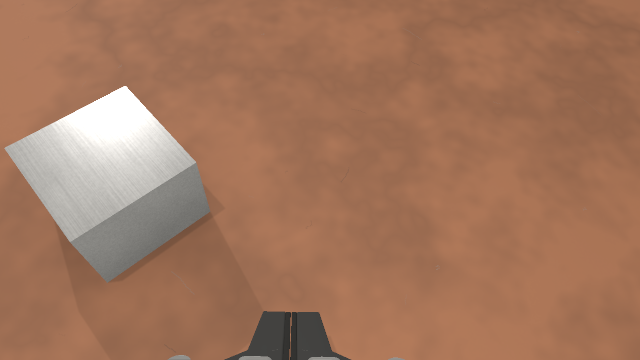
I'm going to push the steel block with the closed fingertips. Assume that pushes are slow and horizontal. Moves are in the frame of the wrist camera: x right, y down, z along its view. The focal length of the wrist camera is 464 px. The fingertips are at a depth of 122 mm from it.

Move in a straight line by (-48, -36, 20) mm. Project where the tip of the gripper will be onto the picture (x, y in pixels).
(138, 195)

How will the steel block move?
It slides along with almost no turn.
